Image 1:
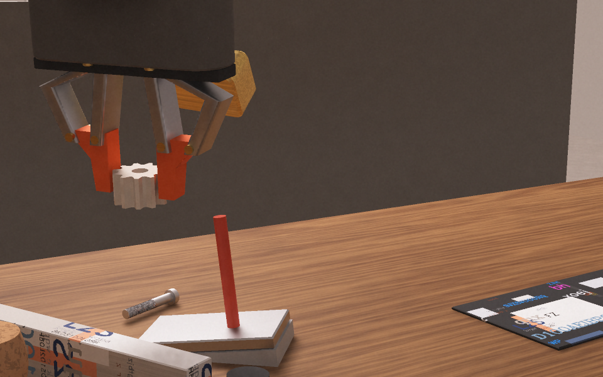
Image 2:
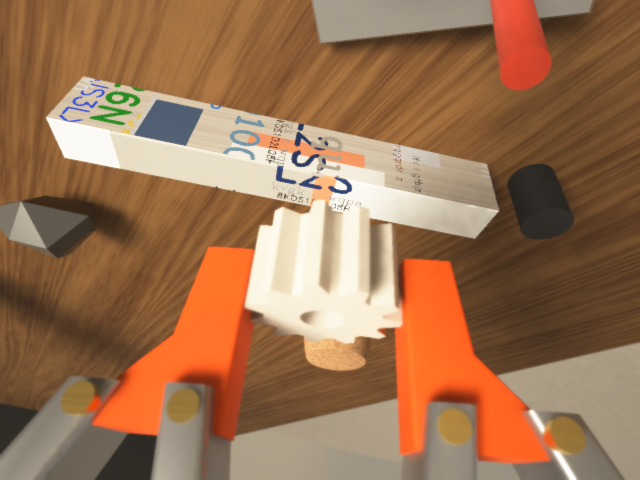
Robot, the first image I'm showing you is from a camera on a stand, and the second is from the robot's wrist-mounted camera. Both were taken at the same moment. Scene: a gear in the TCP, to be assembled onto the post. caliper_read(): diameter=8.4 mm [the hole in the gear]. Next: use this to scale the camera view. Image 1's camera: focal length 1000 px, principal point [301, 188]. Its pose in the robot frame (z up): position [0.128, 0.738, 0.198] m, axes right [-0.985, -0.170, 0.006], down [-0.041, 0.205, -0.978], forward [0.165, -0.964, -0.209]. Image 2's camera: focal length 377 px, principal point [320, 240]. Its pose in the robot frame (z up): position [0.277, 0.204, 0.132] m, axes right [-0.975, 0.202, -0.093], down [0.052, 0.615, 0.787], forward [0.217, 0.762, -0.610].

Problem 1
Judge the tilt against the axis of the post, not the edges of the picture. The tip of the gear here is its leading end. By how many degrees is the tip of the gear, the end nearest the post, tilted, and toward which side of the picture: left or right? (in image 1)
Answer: 5° to the left
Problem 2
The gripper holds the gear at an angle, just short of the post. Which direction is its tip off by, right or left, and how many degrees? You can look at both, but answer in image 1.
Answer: Left, 5 degrees
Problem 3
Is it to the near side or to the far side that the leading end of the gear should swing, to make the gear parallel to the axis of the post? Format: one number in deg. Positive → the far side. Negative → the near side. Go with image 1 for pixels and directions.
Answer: -7
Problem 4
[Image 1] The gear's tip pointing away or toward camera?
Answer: away
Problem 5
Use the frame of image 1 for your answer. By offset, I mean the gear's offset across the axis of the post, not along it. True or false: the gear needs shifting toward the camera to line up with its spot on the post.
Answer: False
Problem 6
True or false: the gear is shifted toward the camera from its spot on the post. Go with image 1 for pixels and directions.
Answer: True
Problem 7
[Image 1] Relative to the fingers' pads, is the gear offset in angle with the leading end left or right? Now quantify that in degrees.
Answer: 0 degrees
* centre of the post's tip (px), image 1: [219, 216]
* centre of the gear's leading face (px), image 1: [141, 200]
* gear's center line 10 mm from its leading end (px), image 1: [140, 181]
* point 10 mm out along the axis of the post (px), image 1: [217, 197]
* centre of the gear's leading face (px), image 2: [328, 243]
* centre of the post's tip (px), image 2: [525, 69]
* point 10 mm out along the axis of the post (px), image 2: [533, 107]
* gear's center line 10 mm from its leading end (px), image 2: [325, 288]
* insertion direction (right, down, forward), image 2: [0.21, -0.79, 0.58]
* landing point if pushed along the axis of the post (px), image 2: [342, 186]
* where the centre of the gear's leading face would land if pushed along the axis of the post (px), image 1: [146, 231]
